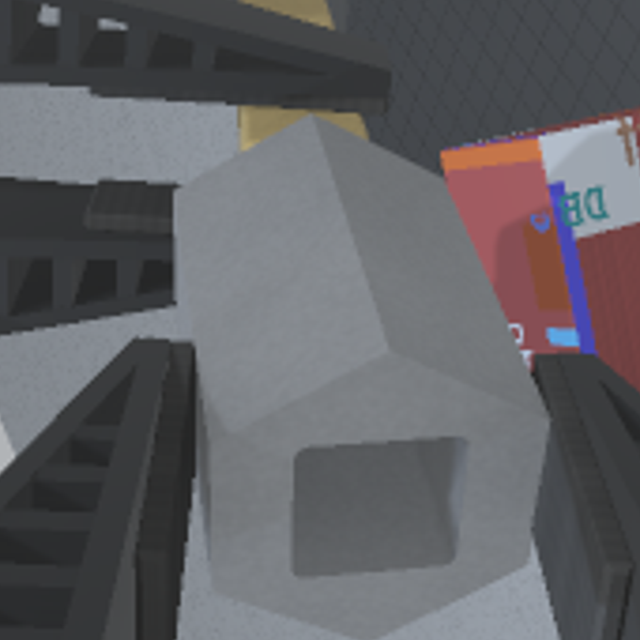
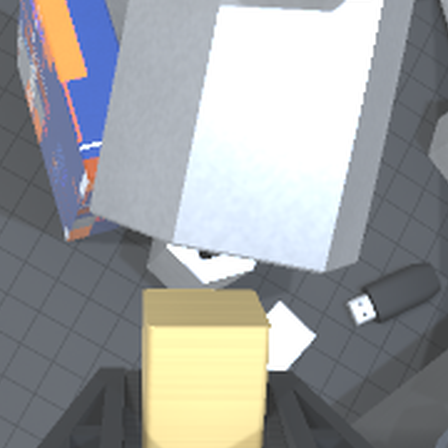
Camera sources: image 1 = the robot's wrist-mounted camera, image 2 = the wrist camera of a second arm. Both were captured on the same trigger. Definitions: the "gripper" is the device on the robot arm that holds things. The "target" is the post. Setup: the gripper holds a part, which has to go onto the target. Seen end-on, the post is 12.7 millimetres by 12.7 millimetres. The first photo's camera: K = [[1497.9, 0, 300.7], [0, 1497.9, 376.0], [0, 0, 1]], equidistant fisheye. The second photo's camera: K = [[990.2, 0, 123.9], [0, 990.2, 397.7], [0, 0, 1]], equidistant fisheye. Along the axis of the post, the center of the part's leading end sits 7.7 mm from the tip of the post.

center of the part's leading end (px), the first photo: [307, 249]
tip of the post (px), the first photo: [306, 202]
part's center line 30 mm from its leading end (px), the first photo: [361, 445]
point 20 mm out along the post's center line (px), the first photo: [317, 278]
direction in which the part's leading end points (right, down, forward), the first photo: [-0.14, -0.59, 0.80]
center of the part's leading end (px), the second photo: [226, 238]
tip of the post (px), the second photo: [204, 307]
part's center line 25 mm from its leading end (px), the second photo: [274, 4]
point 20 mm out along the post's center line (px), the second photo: [211, 121]
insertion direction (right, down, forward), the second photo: [-0.01, 0.91, 0.40]
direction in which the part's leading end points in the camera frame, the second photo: [-0.19, 0.94, 0.30]
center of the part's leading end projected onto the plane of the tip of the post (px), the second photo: [223, 307]
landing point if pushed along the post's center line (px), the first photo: [303, 221]
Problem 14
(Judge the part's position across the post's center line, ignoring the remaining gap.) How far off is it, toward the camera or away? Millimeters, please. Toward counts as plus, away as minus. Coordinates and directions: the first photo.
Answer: -2 mm
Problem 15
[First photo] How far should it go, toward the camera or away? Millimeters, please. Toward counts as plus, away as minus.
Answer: +2 mm
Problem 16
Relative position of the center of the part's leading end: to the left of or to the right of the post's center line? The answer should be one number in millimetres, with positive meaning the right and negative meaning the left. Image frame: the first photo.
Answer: -1
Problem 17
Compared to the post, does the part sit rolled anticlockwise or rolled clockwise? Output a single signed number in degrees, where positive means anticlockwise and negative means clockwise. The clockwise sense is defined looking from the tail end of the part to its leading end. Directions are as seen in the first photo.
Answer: +1.9
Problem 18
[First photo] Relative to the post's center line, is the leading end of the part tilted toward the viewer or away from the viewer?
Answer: toward
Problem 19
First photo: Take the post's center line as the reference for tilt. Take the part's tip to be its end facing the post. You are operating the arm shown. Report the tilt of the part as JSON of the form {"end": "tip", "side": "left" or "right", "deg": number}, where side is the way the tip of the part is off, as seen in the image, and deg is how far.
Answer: {"end": "tip", "side": "left", "deg": 3.9}
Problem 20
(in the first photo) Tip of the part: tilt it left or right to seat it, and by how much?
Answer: Right by 3.9°
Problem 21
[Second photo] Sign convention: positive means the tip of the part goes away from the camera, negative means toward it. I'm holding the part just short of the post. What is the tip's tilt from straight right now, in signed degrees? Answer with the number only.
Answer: -7.1
